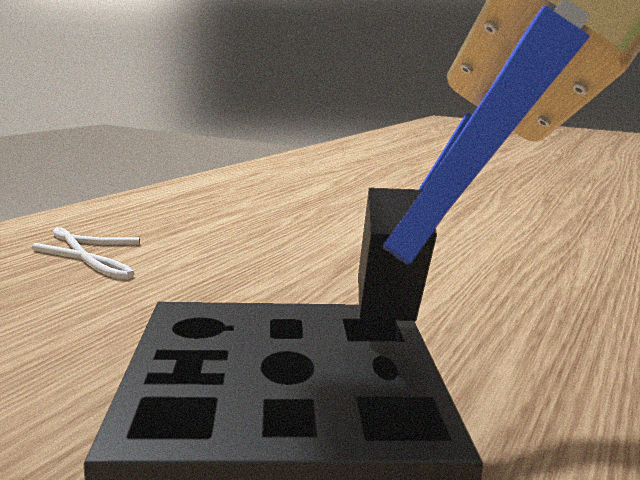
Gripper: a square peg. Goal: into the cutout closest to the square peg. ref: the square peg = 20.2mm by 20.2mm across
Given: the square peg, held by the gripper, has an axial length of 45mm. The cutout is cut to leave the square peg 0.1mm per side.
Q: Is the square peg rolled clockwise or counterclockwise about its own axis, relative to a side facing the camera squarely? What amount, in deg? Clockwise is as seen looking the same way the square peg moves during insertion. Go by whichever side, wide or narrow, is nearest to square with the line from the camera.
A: Counterclockwise, 10.7°

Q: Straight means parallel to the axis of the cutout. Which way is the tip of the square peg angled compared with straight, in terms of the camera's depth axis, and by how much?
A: Away from the camera, 31.2°

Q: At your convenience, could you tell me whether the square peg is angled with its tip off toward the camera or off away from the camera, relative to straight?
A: Away

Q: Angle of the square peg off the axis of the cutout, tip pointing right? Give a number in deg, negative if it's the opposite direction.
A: -3.4

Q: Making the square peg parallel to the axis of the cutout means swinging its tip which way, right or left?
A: Right

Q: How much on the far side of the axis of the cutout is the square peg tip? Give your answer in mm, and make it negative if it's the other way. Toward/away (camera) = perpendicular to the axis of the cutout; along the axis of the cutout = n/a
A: 1

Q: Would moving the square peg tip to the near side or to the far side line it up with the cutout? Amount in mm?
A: Near side, 1 mm

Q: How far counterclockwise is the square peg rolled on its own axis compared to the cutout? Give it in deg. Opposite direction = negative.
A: -3.2

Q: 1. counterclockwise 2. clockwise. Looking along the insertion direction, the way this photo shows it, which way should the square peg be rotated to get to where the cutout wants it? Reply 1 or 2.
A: 1
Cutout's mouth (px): (372, 329)
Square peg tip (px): (386, 297)
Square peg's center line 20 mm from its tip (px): (392, 261)
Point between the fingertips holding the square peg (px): (386, 264)
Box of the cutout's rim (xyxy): [342, 318, 405, 341]
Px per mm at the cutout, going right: 2.7
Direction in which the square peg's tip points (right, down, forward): [-0.04, 0.67, 0.74]
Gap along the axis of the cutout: 13 mm
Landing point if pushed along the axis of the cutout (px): (384, 329)
